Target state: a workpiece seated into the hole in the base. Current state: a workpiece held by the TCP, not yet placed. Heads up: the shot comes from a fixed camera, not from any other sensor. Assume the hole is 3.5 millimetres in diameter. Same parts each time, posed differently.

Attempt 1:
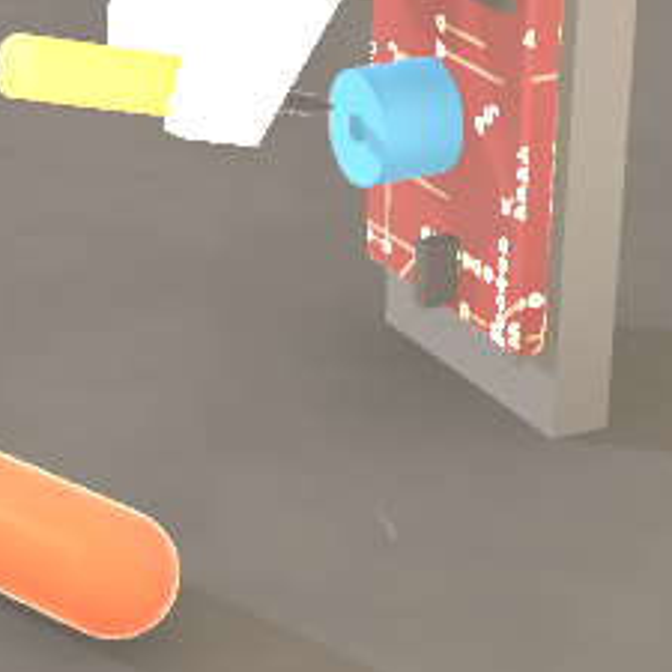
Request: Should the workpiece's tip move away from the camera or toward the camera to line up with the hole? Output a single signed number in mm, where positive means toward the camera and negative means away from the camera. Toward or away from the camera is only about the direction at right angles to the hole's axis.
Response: 2
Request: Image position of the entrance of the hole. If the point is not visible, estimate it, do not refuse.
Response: [356, 128]
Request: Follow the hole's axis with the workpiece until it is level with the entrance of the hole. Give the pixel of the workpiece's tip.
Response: [346, 105]

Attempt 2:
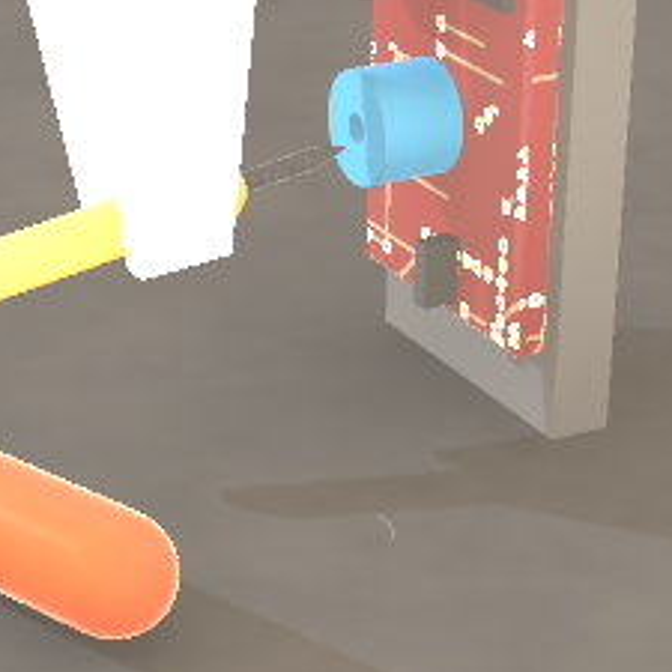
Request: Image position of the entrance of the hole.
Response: [356, 128]
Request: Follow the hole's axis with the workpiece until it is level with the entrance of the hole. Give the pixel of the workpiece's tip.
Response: [359, 144]

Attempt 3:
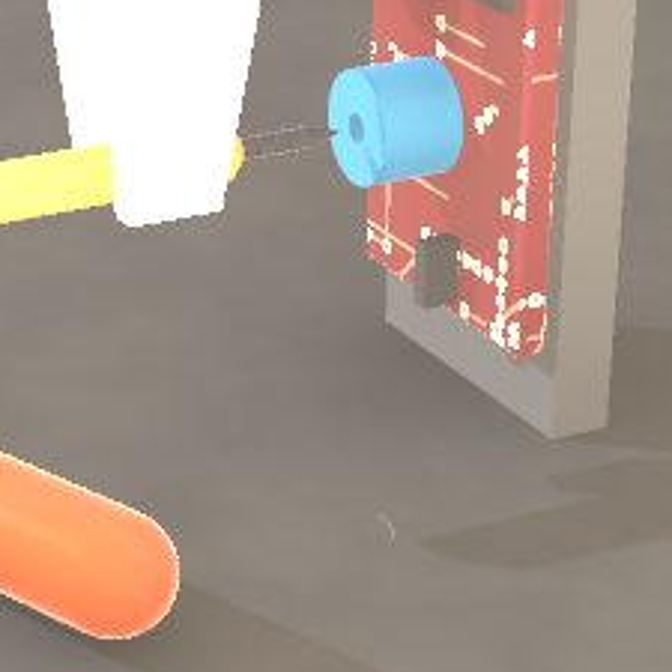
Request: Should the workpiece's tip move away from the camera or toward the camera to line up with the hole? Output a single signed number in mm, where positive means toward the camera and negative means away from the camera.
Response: 0
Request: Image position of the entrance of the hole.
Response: [356, 128]
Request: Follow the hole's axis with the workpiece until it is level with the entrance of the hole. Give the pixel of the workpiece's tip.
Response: [356, 128]

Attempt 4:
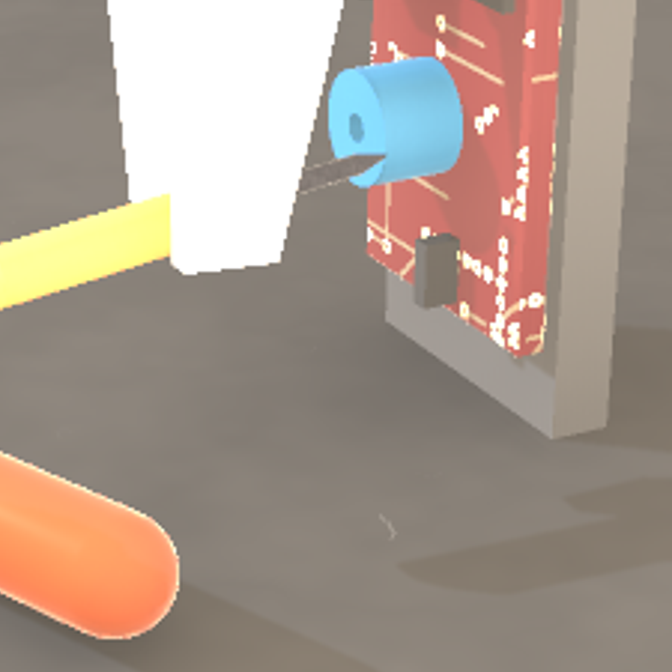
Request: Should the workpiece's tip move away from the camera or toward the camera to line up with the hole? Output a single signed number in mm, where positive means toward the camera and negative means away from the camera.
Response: -6
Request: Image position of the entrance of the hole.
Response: [356, 128]
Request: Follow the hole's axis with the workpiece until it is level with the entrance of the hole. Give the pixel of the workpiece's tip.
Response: [387, 155]

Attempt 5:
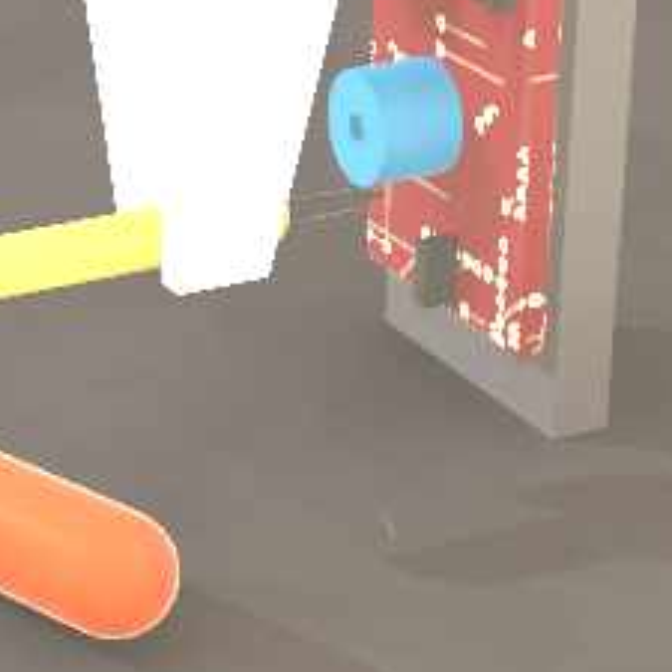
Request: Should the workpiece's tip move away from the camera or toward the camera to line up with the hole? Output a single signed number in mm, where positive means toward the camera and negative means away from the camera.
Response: -5
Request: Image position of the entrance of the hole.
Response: [356, 128]
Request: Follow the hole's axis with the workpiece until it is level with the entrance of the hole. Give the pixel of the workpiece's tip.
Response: [387, 192]

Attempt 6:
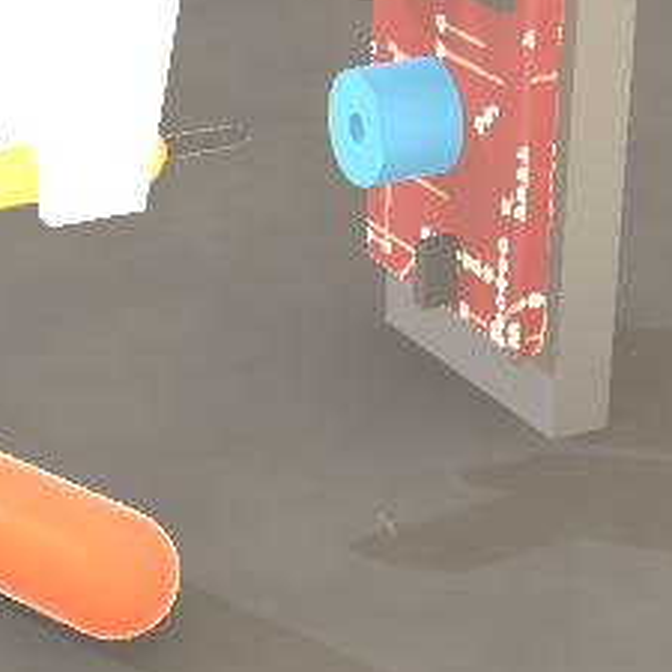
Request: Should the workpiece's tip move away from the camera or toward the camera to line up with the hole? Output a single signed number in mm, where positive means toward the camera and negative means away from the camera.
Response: 5
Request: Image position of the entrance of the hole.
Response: [356, 128]
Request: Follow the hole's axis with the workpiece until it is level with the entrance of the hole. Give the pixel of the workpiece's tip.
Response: [332, 118]

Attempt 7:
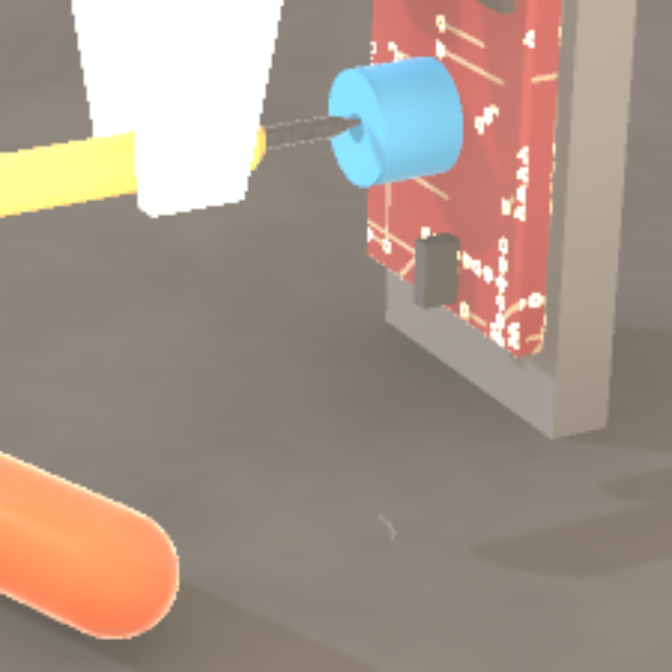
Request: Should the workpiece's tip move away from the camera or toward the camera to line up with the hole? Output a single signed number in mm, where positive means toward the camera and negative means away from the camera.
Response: -2
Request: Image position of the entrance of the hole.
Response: [356, 128]
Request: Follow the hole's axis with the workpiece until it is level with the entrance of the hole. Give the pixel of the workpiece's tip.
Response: [364, 120]
